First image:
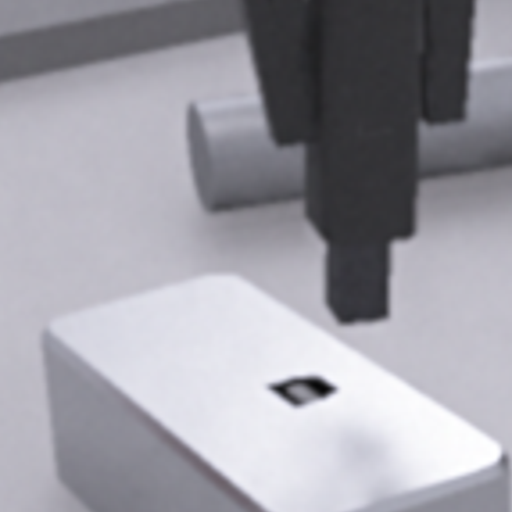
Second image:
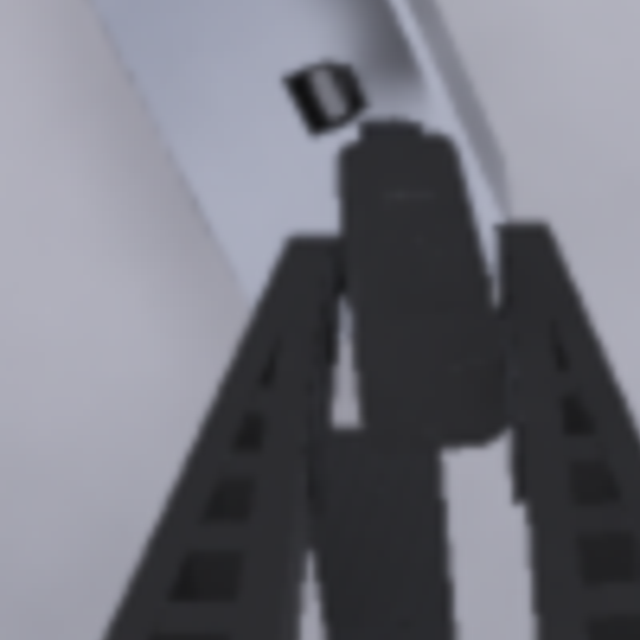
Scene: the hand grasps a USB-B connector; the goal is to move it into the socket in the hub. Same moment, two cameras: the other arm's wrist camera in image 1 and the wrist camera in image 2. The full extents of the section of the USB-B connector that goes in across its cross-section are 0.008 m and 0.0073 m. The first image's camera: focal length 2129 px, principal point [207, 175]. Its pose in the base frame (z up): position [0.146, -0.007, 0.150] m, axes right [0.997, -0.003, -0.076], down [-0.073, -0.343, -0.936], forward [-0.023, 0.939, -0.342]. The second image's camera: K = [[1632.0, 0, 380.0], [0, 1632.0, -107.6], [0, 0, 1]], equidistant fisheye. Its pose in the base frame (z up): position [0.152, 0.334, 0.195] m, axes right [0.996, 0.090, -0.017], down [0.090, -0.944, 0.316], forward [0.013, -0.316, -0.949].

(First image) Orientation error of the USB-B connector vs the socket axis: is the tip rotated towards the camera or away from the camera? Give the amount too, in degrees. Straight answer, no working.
Towards, 4°

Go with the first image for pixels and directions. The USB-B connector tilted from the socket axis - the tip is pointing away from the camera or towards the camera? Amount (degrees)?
Towards, 4°

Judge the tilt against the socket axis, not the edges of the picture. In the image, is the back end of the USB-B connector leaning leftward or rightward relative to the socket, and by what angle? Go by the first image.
Rightward, 4°

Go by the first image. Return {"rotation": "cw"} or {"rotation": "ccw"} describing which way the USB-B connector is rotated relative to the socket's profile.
{"rotation": "cw"}

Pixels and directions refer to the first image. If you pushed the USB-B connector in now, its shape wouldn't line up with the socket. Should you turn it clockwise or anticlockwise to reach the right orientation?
Turn it anticlockwise.
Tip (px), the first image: [358, 314]
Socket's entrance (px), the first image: [304, 389]
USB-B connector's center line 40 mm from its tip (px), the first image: [362, 17]
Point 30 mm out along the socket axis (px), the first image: [290, 180]
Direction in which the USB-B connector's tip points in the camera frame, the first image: [0.00, 0.96, 0.28]
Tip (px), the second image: [392, 149]
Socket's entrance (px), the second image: [327, 96]
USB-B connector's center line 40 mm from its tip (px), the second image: [423, 334]
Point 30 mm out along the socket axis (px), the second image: [313, 226]
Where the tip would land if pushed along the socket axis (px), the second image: [393, 107]
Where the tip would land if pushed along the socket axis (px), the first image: [362, 387]
